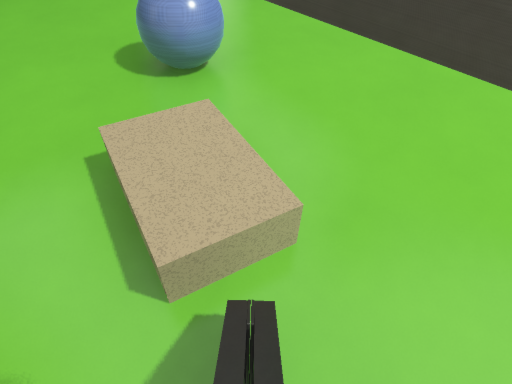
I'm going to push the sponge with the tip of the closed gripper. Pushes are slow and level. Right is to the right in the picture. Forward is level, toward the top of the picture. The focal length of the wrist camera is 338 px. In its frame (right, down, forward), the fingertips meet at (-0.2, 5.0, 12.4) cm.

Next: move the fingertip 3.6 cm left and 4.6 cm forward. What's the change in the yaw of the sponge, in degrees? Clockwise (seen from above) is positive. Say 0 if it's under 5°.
18

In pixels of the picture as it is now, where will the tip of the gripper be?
(173, 227)

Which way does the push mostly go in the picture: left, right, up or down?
up

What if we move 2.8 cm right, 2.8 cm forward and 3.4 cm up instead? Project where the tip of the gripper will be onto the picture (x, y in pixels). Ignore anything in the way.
(330, 208)

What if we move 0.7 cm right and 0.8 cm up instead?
(271, 317)
